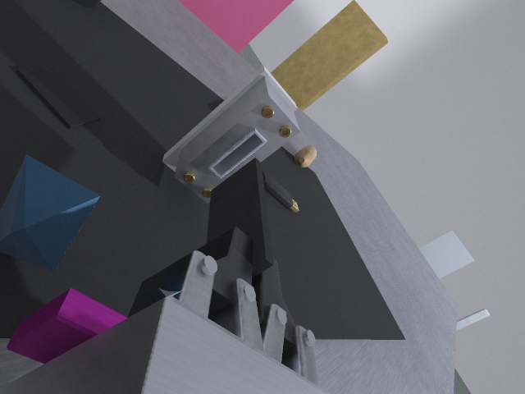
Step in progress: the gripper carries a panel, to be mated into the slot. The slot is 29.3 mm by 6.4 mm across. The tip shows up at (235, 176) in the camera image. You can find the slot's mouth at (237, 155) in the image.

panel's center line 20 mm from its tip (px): (235, 203)
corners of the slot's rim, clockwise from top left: (211, 168), (254, 133), (263, 142), (220, 176)
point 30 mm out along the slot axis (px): (237, 189)
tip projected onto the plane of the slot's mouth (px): (235, 157)
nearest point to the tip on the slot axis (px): (237, 175)
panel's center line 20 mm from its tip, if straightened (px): (235, 203)
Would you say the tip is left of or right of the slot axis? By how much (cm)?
0.08 cm left
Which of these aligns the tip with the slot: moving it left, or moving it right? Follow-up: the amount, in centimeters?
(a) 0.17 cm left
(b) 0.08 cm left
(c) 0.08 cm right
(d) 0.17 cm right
c
